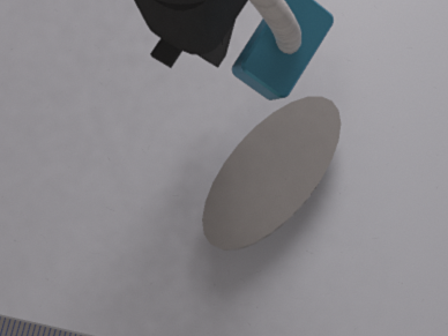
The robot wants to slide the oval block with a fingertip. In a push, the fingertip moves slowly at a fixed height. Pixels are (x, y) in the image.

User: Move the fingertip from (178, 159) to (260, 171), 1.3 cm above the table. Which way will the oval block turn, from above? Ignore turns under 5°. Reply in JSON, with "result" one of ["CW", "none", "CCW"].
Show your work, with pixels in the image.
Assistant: In the image, it goes mostly right.
The center of mass is at (272, 174).
The push's line passes through the center of mass.
Pushing right, through the center of mass, slides it with almost no turn.
Answer: {"result": "none"}
